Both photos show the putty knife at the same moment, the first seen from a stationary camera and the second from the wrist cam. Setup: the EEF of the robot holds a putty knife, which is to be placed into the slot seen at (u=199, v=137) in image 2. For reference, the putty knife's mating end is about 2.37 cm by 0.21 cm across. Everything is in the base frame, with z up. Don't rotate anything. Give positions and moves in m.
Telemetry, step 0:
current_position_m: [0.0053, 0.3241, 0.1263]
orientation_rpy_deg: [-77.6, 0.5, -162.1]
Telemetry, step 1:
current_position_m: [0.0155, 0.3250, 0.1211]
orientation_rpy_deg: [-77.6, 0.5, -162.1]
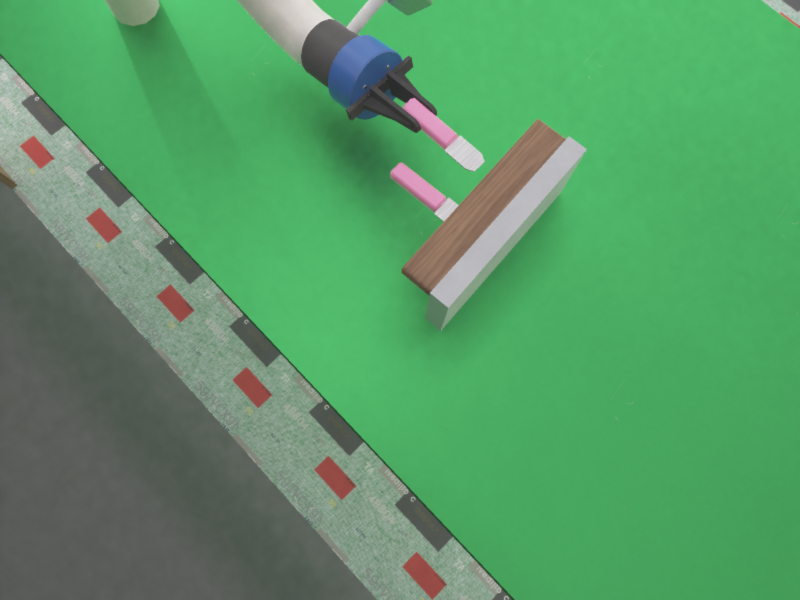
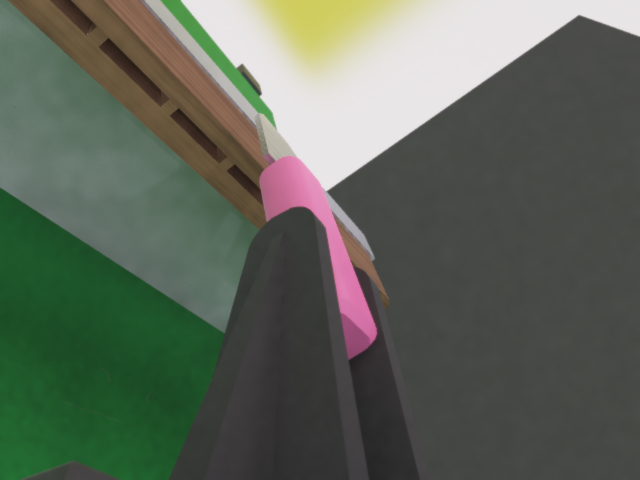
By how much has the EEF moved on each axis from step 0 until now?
[0.0102, 0.0009, -0.0052]
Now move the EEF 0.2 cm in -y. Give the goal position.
[0.0155, 0.3230, 0.1211]
